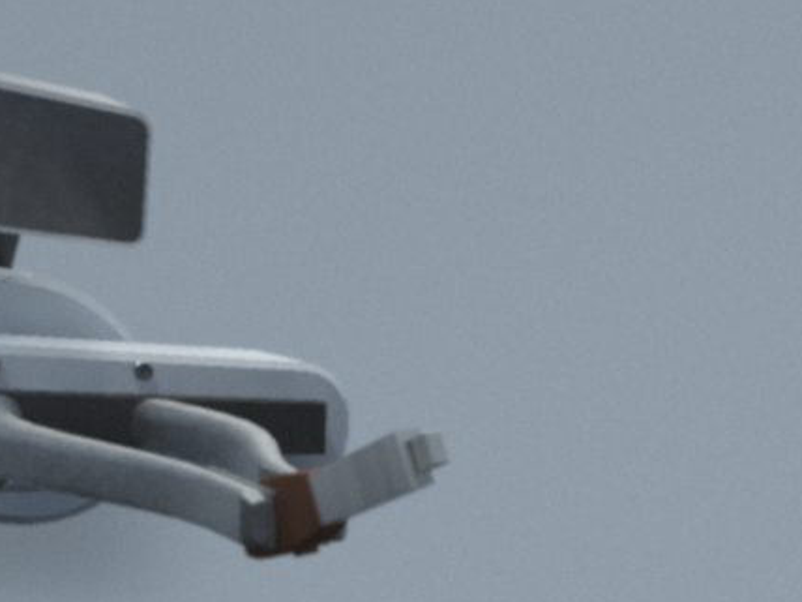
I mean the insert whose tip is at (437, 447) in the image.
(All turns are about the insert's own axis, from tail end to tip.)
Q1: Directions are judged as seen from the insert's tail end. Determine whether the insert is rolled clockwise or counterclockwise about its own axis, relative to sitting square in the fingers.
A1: clockwise

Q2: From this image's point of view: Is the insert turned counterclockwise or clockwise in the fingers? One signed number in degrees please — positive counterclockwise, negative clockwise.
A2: 8
